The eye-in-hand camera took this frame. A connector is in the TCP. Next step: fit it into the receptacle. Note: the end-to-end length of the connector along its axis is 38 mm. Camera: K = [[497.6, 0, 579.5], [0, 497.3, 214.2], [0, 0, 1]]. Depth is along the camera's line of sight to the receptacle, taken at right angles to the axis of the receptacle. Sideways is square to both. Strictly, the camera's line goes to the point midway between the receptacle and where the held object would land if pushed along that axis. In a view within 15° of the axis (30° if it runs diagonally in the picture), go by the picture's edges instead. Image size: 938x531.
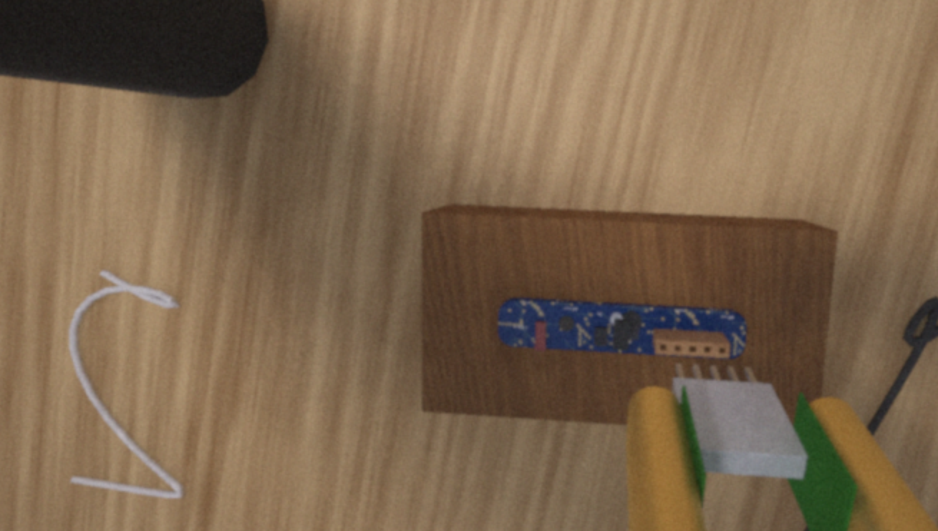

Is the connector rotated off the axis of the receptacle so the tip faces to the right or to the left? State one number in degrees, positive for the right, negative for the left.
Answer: 4
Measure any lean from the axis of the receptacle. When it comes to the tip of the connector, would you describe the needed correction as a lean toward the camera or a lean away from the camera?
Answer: Away
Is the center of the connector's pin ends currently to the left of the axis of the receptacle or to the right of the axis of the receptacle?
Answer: Right
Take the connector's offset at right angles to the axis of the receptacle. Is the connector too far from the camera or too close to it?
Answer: Too close to the camera, by 3 mm.
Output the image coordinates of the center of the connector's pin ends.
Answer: (712, 367)
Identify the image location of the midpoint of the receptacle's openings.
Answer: (692, 349)
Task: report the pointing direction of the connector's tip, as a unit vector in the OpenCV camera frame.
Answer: [0.06, -0.27, 0.96]
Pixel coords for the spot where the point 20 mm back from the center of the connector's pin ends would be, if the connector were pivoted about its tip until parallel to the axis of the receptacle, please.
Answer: (728, 400)
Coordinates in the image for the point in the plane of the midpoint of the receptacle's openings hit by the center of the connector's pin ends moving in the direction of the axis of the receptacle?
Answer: (698, 338)
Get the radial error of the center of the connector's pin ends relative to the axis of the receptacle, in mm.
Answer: 4
